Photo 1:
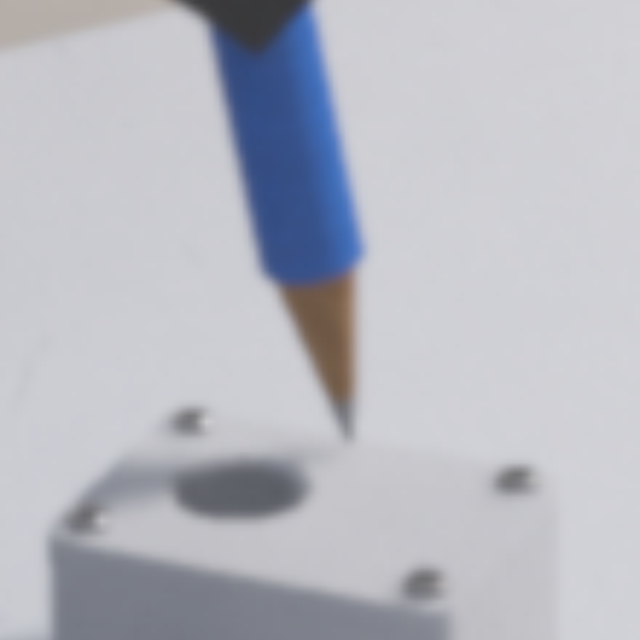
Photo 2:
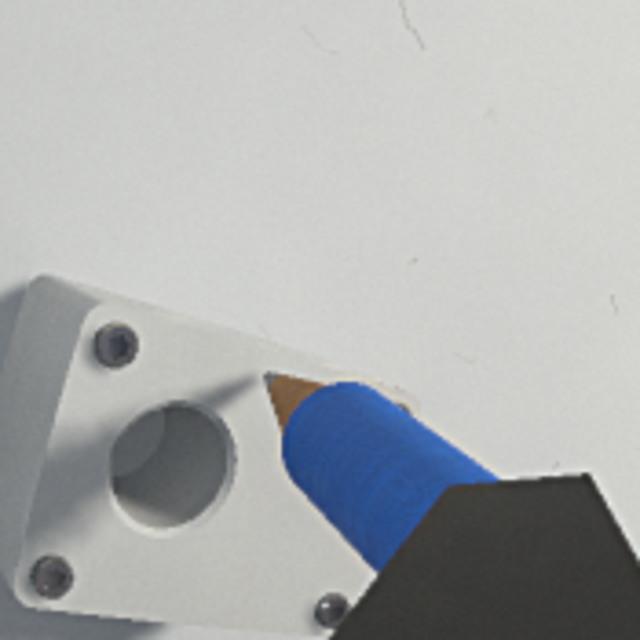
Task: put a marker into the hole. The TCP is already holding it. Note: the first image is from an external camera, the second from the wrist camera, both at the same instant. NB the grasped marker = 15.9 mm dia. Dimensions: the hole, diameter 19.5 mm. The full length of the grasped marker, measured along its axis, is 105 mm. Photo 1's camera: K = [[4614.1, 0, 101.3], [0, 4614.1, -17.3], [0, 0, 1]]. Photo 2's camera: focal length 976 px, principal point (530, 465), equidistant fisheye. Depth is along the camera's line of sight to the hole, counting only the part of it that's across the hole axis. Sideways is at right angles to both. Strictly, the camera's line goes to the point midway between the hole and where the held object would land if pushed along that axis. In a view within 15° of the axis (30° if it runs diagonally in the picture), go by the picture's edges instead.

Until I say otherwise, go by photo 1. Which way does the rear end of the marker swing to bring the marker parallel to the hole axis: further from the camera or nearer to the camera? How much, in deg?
further, 2°
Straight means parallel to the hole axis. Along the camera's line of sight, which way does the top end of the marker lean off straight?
Toward the camera
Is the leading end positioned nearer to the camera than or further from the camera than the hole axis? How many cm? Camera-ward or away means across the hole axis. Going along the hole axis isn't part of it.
further, 1.2 cm
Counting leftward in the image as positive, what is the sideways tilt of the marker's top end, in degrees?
10°
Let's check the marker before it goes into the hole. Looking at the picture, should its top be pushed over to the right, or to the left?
Right
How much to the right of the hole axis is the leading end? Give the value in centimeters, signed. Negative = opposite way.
1.6
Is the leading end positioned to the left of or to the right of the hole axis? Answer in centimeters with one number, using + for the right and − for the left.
1.6
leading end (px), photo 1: (350, 439)
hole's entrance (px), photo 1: (239, 487)
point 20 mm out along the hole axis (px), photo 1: (236, 363)
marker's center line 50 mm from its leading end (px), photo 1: (286, 136)
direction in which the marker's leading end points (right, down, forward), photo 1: [0.21, 0.91, 0.36]
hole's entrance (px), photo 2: (173, 470)
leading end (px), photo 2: (268, 376)
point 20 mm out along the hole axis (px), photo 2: (229, 513)
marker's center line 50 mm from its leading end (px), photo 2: (409, 502)
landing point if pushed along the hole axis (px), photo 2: (263, 374)
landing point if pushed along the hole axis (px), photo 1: (350, 449)
